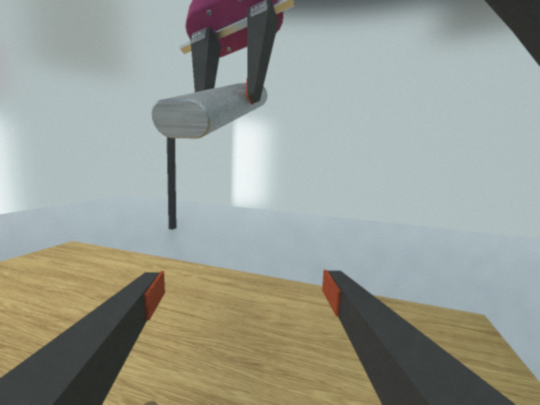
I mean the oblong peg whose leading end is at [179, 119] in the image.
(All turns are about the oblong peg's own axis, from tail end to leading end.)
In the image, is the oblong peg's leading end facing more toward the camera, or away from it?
toward

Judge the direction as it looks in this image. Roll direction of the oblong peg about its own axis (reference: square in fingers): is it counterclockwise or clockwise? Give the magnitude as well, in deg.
16 deg clockwise

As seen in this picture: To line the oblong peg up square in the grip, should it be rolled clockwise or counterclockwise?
counterclockwise

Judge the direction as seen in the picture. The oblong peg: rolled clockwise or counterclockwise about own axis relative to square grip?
clockwise

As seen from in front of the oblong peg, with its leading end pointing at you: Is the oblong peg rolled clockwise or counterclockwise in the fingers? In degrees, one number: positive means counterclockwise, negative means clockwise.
-16
